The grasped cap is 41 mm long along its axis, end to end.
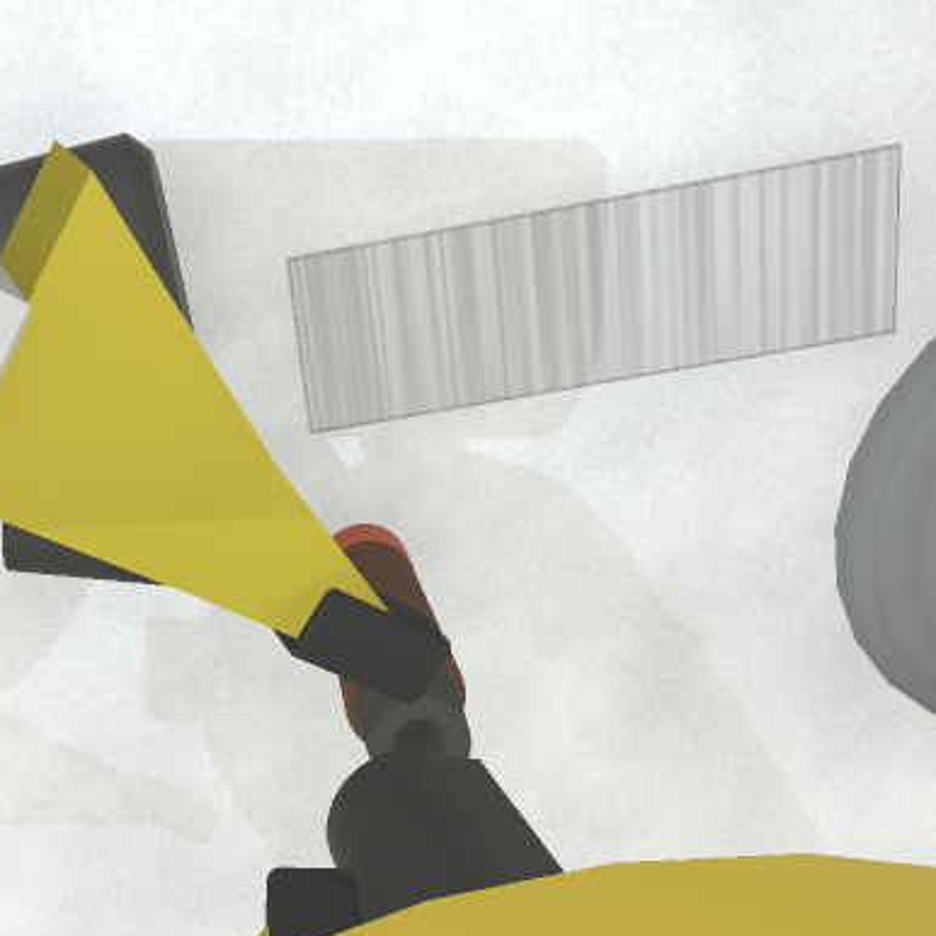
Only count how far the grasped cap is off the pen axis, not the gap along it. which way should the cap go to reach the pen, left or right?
right
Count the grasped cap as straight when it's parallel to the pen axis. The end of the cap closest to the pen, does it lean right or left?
It leans left.
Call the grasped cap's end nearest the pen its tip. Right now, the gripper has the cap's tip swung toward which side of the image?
Left
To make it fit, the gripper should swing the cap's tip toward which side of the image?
Right
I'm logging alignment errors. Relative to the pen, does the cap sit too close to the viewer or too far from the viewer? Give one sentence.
It sits too close to the viewer.
